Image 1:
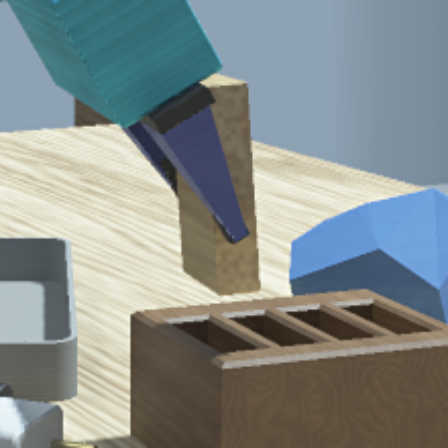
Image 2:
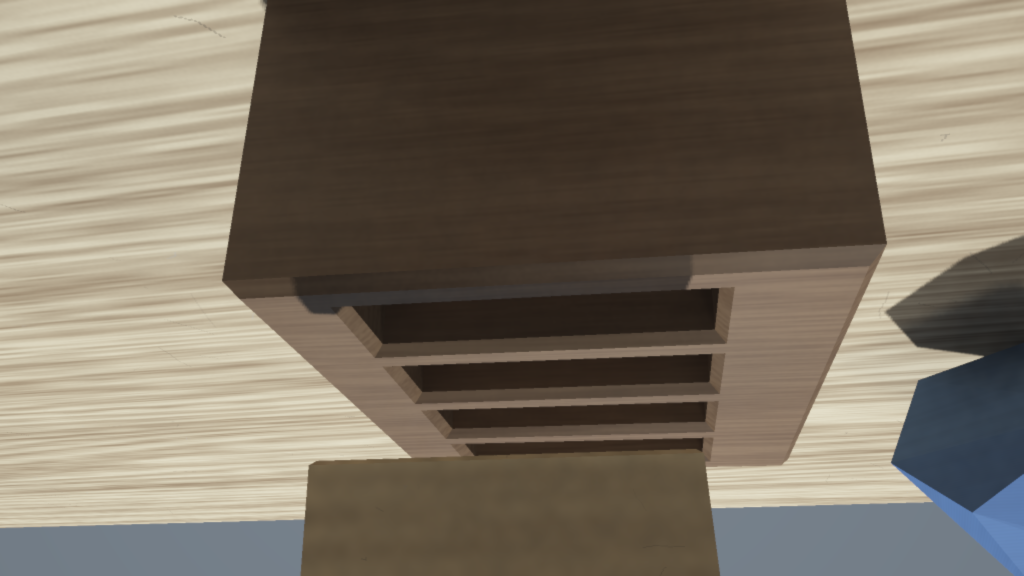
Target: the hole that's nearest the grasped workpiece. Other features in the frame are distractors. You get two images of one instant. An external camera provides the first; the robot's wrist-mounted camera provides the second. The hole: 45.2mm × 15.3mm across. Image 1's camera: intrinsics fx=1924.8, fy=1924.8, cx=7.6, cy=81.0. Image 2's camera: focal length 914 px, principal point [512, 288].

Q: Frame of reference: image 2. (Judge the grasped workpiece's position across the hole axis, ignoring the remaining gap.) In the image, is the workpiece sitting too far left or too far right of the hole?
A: Left
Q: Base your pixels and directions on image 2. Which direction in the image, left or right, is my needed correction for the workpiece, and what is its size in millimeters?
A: Right, 3 mm
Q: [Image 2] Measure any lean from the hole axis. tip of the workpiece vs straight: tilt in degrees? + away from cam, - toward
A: +3°
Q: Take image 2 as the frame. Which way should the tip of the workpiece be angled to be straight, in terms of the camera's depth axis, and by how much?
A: Toward the camera, 3°
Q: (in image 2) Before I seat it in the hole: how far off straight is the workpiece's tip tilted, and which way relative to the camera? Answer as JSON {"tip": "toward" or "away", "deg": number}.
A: {"tip": "away", "deg": 3}
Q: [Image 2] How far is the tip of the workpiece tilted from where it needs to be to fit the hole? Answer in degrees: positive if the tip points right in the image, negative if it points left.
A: -3°
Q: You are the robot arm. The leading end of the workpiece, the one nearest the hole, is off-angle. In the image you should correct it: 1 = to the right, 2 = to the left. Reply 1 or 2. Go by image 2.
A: 1
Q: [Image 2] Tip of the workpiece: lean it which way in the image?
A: Right
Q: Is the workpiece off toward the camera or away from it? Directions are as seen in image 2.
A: away
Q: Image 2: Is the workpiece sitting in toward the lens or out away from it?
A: out
